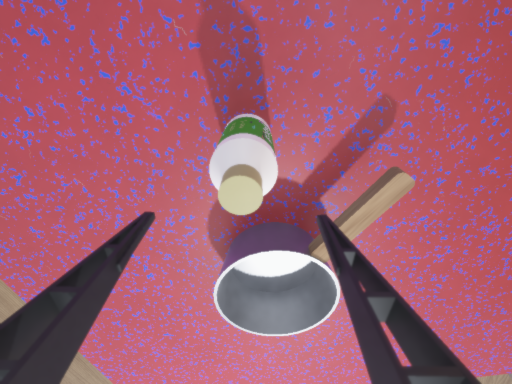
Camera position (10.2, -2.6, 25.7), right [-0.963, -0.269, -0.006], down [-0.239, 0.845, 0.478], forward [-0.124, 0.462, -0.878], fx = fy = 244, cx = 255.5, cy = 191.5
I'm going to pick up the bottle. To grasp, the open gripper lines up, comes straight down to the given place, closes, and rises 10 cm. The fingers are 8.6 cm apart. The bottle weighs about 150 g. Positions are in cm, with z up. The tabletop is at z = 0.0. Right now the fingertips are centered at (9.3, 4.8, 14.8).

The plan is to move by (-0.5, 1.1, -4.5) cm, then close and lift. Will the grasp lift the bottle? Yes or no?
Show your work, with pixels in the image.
Open fingertips: (184, 194) and (304, 196)
Their height above the table: 10.3 cm
Way in: clear.
The fingers overlap it by 2.2 cm from their tips.
They meet a corner or a slope.
That's too steep for friction to hold.
Answer: No

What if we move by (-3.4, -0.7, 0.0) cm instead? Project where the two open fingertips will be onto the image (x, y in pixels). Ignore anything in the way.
(220, 218) and (380, 221)

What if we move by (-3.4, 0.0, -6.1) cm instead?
(229, 180) and (341, 182)
